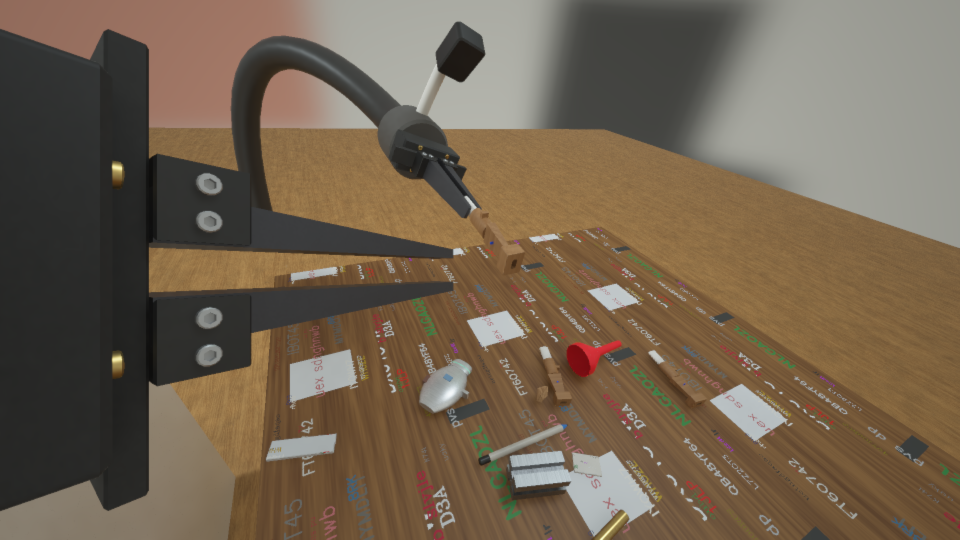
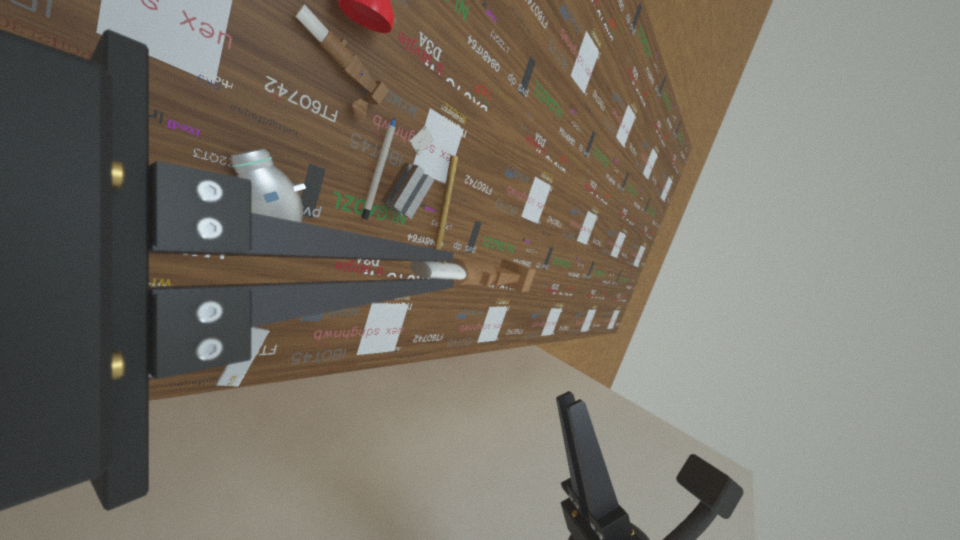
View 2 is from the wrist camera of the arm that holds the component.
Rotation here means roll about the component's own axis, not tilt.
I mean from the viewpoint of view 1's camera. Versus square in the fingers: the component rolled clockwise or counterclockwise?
counterclockwise

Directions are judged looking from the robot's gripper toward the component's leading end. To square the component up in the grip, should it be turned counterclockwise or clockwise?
counterclockwise

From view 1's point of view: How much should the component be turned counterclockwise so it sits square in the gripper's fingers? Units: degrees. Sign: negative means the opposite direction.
-20

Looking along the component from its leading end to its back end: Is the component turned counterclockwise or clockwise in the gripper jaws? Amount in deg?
20° counterclockwise
